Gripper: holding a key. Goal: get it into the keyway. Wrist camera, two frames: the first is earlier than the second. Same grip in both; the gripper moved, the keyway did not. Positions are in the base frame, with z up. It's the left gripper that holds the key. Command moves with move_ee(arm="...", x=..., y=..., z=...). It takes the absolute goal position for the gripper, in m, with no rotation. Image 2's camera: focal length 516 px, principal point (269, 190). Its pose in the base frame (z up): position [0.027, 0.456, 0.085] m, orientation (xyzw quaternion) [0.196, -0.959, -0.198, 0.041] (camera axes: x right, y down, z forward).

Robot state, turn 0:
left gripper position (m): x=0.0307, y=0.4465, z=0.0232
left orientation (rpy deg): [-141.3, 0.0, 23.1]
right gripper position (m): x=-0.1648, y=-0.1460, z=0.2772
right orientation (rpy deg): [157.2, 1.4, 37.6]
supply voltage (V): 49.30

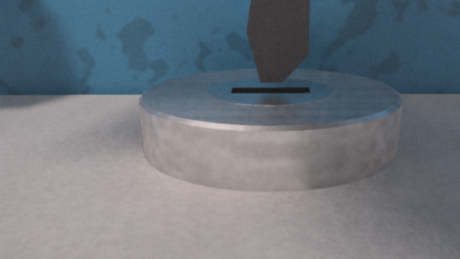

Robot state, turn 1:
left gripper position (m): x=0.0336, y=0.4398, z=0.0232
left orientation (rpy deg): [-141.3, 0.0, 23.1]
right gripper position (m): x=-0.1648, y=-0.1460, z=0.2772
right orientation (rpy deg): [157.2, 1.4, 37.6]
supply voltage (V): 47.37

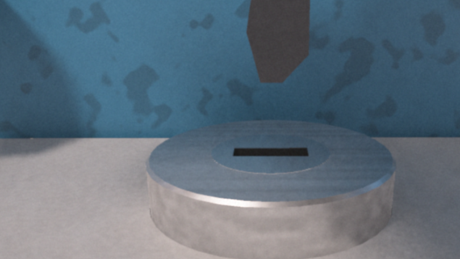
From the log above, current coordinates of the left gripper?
x=0.0336, y=0.4398, z=0.0232
